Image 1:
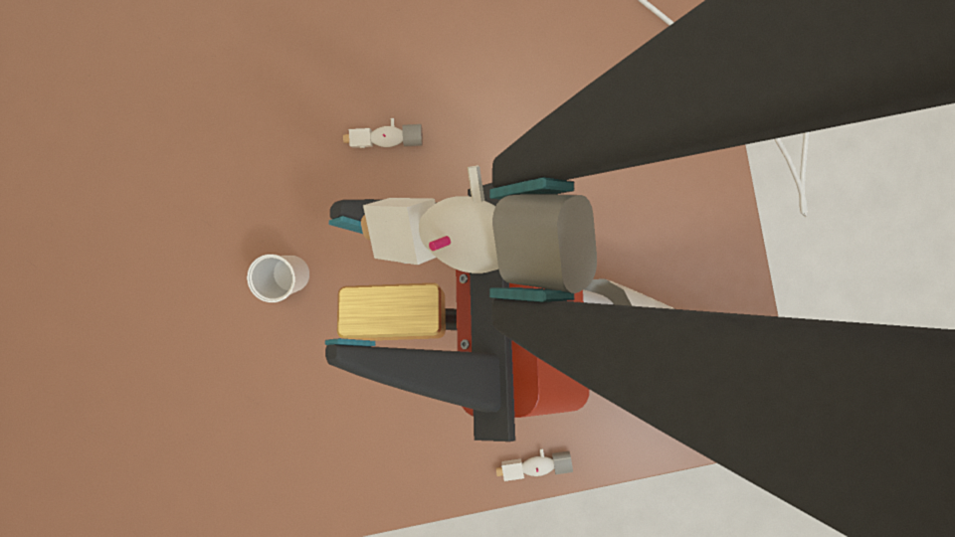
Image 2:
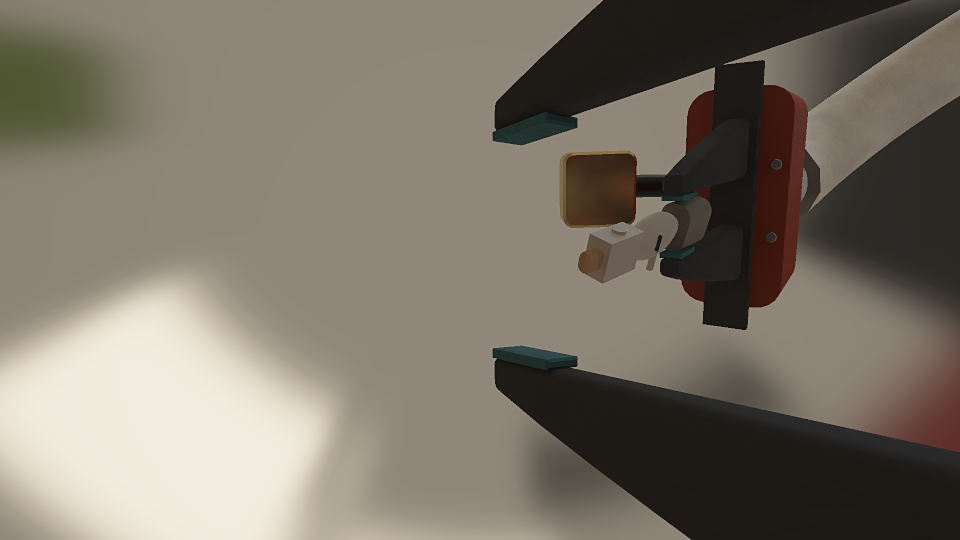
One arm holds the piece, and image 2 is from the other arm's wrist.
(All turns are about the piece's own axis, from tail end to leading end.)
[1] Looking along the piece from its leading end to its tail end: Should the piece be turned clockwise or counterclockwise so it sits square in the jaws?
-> counterclockwise
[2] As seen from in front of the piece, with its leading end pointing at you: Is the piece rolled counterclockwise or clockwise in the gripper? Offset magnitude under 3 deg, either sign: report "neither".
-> clockwise
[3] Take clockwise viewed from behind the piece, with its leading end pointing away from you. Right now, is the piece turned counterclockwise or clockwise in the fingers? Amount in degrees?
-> 18 deg counterclockwise
